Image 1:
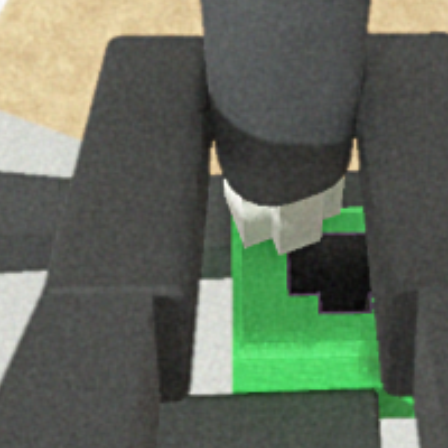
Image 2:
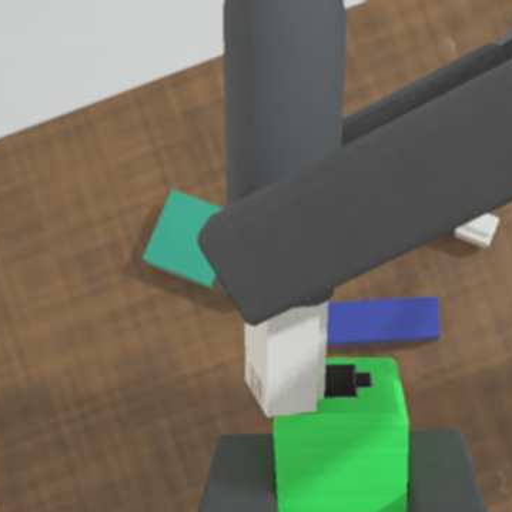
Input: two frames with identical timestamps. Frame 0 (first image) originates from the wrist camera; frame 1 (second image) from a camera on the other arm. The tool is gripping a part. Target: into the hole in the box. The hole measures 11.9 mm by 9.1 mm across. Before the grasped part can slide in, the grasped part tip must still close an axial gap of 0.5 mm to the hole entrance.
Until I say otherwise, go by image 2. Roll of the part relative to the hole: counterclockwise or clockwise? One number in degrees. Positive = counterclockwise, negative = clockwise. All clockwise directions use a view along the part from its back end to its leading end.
+19
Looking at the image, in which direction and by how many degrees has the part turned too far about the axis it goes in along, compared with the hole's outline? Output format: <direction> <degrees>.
counterclockwise 19
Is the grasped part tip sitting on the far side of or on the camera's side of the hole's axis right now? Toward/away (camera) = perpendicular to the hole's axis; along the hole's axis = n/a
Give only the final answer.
camera's side
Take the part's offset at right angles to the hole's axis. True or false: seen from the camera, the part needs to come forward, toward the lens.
False
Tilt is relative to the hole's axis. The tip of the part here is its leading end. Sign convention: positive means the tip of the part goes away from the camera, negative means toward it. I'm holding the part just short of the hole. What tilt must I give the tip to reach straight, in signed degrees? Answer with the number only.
-2
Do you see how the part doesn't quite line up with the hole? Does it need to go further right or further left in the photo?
It needs to go further right.
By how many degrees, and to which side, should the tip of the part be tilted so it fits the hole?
4° to the right
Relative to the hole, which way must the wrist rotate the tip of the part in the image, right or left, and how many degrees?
Right, 4 degrees
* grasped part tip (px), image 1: (282, 206)
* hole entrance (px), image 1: (342, 263)
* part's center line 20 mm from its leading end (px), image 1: (283, 126)
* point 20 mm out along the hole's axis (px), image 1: (357, 177)
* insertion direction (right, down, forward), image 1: [-0.06, 0.59, 0.81]
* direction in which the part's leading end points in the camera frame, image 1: [-0.04, 0.54, 0.84]
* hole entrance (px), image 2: (331, 380)
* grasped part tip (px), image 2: (279, 396)
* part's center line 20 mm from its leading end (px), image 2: (281, 252)
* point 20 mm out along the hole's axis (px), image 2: (327, 243)
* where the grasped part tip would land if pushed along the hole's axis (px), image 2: (280, 399)
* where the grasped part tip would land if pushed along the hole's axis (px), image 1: (282, 208)
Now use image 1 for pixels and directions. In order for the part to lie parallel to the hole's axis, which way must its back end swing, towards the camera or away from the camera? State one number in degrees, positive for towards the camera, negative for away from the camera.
-4
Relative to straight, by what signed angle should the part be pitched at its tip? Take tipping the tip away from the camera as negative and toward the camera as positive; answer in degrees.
+4°
